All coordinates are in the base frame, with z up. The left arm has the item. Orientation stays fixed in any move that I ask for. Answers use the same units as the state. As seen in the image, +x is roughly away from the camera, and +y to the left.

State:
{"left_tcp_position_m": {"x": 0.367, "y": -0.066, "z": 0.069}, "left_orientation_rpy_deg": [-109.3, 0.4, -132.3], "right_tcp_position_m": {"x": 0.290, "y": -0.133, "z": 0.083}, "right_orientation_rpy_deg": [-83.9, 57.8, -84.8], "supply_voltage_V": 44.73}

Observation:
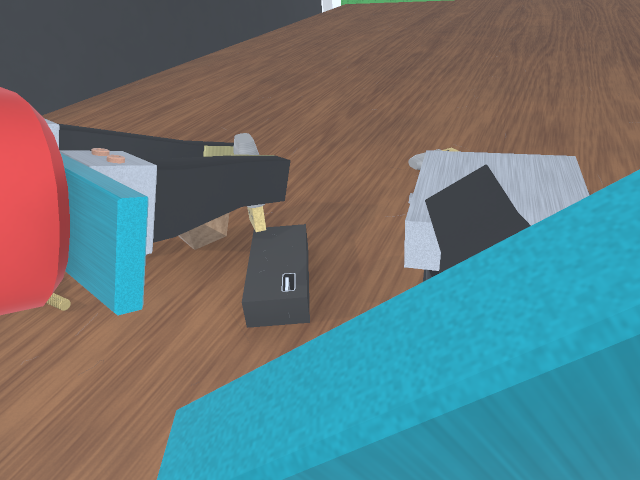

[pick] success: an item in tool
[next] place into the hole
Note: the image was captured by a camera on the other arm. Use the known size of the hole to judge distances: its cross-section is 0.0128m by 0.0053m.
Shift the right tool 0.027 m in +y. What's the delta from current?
{"x": 0.000, "y": 0.027, "z": 0.000}

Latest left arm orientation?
[-109.3, 0.4, -132.3]

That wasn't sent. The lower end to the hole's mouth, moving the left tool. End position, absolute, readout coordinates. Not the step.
{"x": 0.367, "y": -0.076, "z": 0.038}
